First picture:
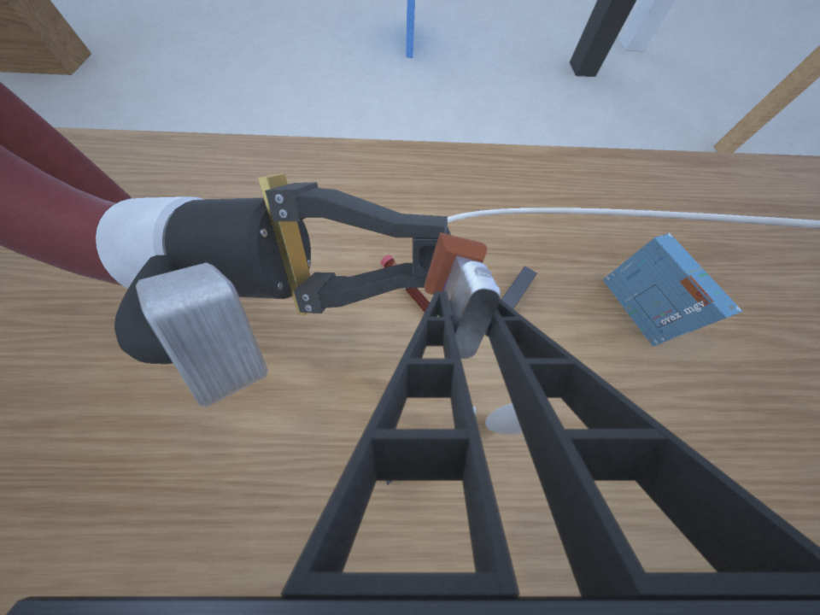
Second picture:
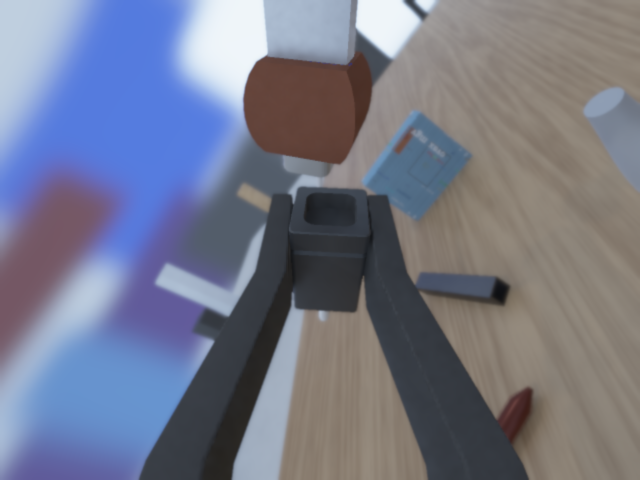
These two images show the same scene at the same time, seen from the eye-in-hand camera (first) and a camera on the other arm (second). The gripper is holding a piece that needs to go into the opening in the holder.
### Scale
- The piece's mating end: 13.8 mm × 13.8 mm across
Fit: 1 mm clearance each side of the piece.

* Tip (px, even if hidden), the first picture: (449, 254)
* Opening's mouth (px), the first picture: (432, 259)
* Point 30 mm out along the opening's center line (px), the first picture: (437, 282)
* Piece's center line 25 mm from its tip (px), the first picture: (456, 274)
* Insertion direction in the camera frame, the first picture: [0.00, -0.51, 0.86]
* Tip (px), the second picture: (311, 163)
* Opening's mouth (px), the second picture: (330, 208)
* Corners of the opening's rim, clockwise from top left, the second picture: (307, 192), (356, 194), (357, 227), (302, 224)
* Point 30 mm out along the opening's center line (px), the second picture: (335, 108)
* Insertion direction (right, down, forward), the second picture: [-0.02, 0.72, 0.69]
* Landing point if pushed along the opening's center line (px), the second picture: (311, 192)
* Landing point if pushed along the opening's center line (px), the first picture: (447, 248)
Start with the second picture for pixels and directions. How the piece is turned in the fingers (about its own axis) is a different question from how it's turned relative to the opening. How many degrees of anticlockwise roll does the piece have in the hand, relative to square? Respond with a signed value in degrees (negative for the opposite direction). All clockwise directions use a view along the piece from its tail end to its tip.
-14
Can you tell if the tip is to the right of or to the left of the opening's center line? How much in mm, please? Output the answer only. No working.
6 mm left
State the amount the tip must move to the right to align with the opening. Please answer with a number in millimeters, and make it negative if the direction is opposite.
6
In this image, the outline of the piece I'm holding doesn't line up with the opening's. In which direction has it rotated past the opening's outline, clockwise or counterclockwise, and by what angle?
Clockwise, 14°.
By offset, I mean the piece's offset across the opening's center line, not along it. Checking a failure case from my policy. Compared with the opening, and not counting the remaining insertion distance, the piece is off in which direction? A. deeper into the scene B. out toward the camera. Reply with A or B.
A
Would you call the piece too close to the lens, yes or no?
No
